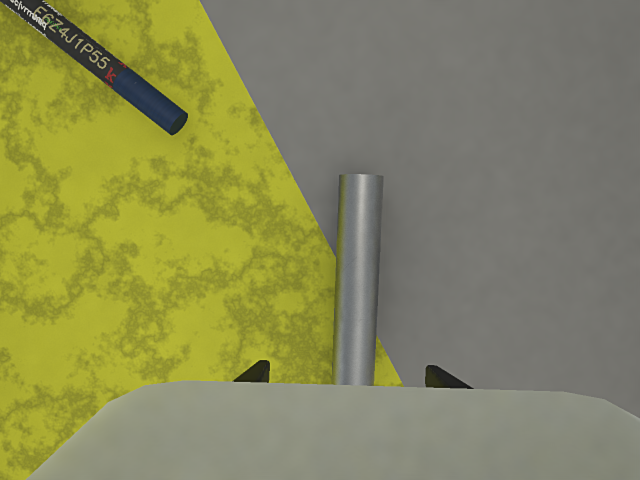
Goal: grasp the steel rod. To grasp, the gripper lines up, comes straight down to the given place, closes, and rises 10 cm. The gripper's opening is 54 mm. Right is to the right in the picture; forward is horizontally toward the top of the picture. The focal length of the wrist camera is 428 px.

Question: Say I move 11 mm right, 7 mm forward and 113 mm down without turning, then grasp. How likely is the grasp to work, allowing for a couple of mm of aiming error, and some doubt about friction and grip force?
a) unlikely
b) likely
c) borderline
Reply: b
